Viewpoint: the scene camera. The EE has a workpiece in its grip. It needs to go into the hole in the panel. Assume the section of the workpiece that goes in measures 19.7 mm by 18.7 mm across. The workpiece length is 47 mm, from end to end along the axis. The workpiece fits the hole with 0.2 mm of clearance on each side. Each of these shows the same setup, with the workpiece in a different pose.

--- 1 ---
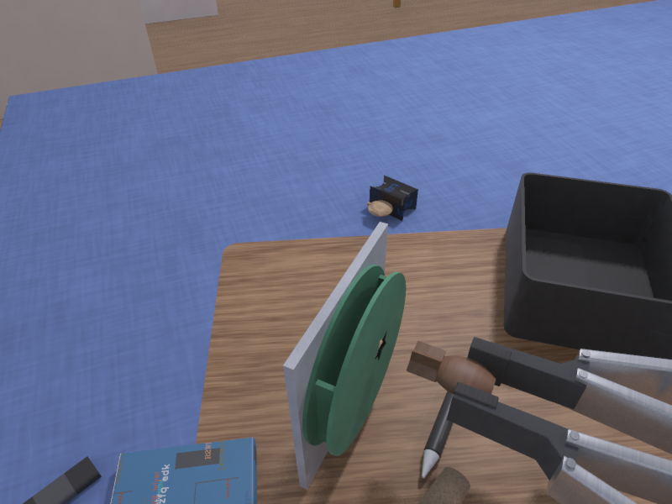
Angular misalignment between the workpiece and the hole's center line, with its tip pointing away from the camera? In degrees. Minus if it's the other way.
0
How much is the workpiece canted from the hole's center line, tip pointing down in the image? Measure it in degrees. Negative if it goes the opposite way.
0

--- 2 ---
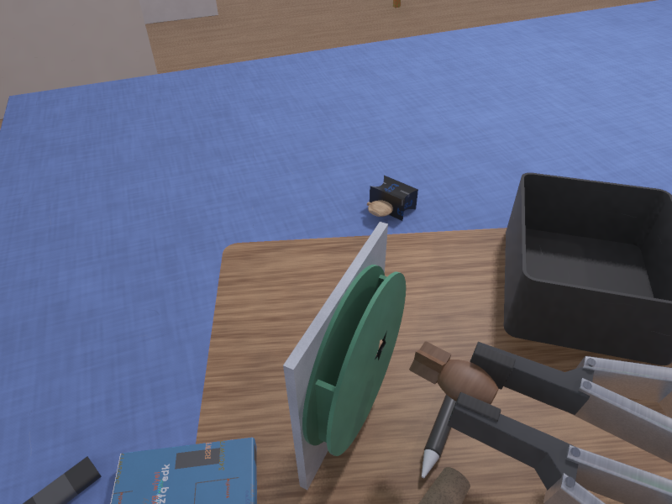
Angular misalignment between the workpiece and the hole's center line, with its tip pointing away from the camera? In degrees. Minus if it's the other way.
7
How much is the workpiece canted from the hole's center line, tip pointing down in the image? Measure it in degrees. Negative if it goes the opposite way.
-7

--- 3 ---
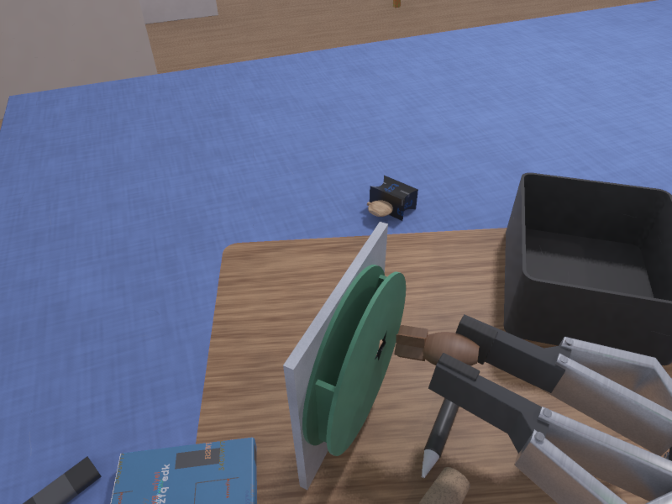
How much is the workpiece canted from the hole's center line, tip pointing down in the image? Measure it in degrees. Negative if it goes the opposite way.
11

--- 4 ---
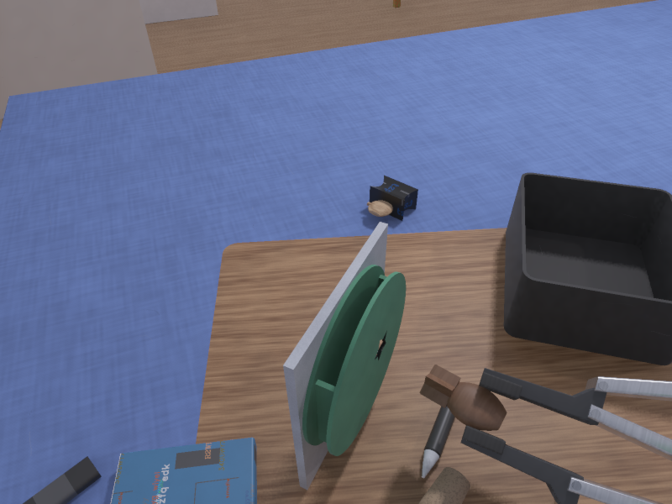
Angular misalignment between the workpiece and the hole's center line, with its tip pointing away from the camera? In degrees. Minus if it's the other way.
6
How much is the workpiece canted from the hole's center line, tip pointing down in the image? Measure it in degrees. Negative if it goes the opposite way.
-8

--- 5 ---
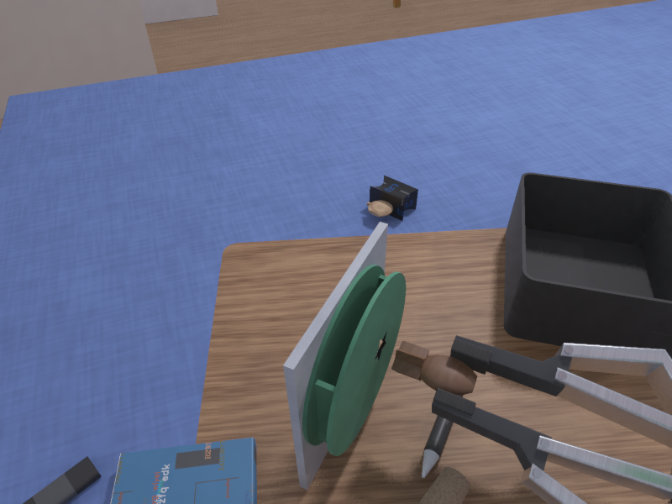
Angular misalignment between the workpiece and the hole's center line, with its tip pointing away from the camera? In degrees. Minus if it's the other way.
2
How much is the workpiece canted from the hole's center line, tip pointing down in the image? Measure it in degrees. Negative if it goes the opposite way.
1

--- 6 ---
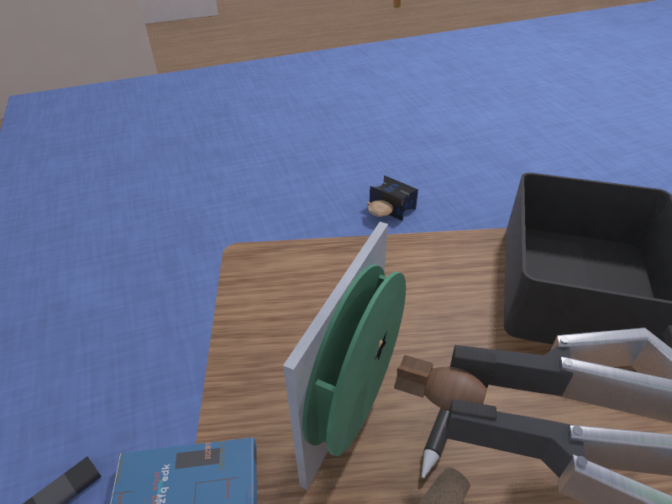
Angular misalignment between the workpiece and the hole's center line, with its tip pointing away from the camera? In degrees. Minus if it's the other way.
4
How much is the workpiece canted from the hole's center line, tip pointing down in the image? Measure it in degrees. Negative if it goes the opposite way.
4

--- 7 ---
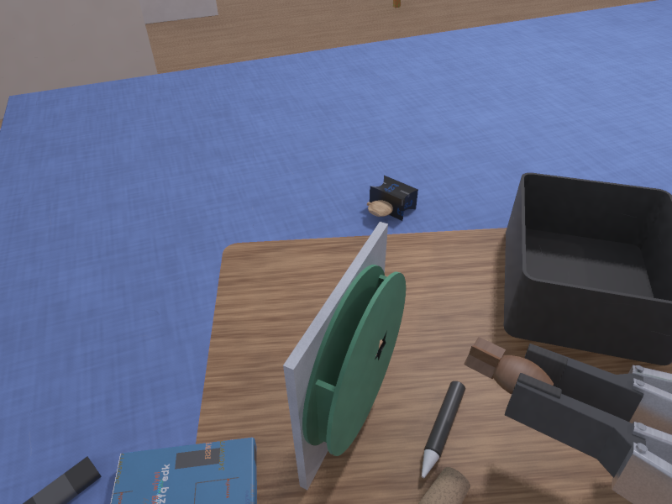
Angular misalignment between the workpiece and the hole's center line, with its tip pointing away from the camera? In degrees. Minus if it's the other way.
5
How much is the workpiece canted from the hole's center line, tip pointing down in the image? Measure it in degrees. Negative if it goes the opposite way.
-7

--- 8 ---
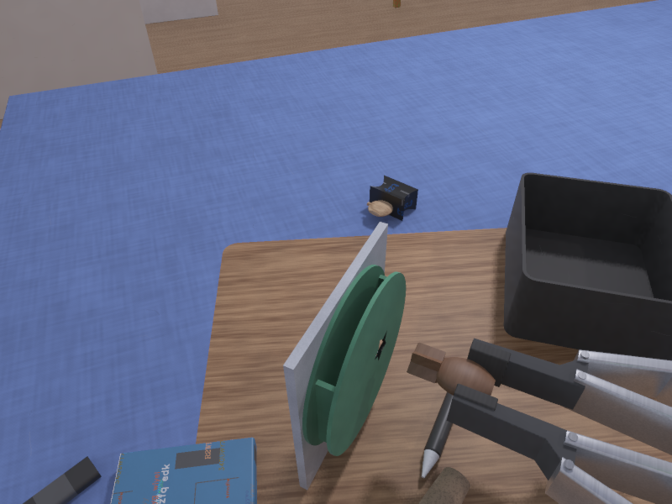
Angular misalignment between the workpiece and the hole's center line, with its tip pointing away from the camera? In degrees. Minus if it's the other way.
0
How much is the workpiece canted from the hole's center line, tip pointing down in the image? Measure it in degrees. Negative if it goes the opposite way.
0
